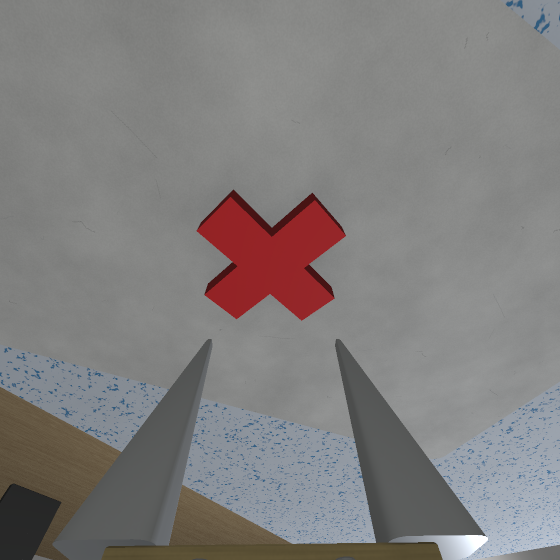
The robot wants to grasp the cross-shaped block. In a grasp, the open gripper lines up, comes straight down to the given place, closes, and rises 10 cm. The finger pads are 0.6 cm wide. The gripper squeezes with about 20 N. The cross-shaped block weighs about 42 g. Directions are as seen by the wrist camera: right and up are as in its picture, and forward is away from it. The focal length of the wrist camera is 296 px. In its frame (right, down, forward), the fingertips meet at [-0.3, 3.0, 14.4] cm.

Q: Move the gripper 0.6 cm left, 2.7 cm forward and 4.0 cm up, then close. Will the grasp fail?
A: No.
